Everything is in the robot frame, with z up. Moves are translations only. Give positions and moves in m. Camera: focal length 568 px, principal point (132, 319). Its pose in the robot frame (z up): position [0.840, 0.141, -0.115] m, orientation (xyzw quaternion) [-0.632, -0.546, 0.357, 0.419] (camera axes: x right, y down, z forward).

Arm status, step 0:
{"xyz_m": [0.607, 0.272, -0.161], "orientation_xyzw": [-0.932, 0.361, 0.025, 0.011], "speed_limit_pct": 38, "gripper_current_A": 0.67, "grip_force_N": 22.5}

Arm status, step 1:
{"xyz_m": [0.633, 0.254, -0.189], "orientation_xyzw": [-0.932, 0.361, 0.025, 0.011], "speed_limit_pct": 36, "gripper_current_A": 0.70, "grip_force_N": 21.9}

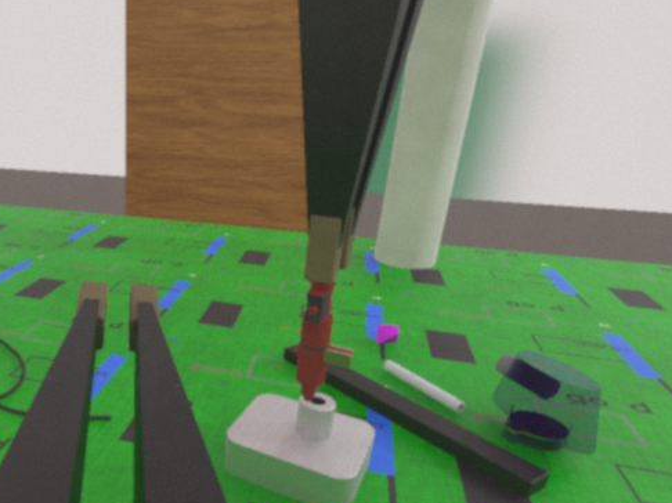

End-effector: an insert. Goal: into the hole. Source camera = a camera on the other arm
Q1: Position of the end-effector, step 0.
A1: [0.607, 0.272, -0.161]
